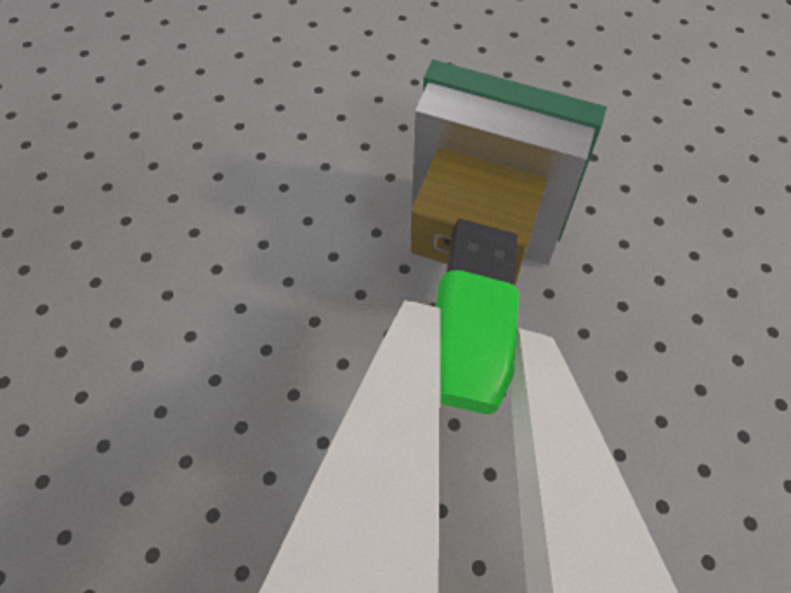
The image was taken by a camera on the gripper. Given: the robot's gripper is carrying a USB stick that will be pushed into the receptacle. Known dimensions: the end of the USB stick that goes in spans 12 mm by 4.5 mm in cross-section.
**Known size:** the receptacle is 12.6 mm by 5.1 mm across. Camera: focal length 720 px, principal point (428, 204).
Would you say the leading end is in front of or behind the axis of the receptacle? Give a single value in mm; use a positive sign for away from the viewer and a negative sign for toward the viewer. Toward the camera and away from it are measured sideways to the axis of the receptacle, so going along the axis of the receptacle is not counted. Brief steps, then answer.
Leading end at (484, 231), receptacle at (464, 250)
Gap along the axis ≈ 2.4 mm
Pushed straight in, it lands at (488, 221)
Its miss has a component of 34.9 px toward the viewer
Scale that way ≈ 2.64 px/mm
Offset = 34.9 / 2.64 = 13.2 mm
Answer: -13.2

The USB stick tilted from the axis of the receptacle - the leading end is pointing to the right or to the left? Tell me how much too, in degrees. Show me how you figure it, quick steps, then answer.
Leading end at (484, 231)
30 mm back along its center line: (469, 378)
If it were straight, that would be at (435, 371)
The difference has a component of 34.3 px to the right
At about 5.95 px/mm, that's 34.3 / 5.95 = 5.8 mm
Its rear end leans asin(5.8 / 30) = 11° that way, so its leading end points to the left
Answer: 11 degrees left

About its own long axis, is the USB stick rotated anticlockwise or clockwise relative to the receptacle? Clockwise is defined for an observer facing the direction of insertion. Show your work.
Across its leading end, its midline runs from (455, 223) to (513, 239)
Matched to the receptacle, that would run from (453, 226) to (515, 235)
So it's rolled about 13° clockwise
Answer: Clockwise

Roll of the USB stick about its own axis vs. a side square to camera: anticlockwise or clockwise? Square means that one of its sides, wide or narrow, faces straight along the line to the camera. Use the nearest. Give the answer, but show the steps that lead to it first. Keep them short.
Across its leading end, its midline runs from (455, 223) to (513, 239)
Square to the camera, that would run from (453, 227) to (515, 234)
So it's rolled about 16° clockwise
Answer: Clockwise
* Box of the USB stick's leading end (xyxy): [451, 217, 518, 244]
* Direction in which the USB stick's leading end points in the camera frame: [0.13, -0.81, 0.57]
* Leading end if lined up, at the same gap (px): (461, 259)
